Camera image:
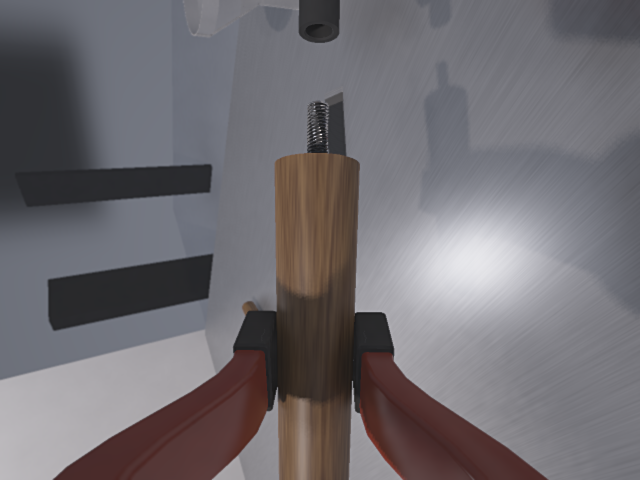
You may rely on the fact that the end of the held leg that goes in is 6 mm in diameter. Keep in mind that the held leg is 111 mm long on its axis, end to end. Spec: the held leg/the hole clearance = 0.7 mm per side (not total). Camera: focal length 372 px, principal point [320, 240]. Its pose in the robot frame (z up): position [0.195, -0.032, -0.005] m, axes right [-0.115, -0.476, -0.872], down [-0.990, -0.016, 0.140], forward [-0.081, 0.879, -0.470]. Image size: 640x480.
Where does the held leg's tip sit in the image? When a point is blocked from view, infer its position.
[317, 104]

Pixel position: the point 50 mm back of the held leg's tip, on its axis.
[316, 286]

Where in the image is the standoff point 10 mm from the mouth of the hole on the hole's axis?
[318, 68]

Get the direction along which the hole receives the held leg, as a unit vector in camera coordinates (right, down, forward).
[0.02, -1.00, -0.01]

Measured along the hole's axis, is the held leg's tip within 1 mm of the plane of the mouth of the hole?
No

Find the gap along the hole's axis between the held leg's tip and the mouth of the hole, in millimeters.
20 mm

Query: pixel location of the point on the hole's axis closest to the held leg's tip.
[317, 104]

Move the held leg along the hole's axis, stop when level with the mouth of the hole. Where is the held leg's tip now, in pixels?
[318, 32]

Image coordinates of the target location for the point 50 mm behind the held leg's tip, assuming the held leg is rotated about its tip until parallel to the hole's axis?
[315, 284]

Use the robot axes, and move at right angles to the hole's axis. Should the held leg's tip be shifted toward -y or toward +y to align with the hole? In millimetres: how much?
0 mm

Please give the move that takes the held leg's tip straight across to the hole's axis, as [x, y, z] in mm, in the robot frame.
[0.0, 0.0, 0.0]

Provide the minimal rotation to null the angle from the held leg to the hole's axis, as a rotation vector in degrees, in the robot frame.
[-1, -2, -4]

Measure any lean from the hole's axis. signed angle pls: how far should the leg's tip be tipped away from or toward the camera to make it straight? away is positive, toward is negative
-4°
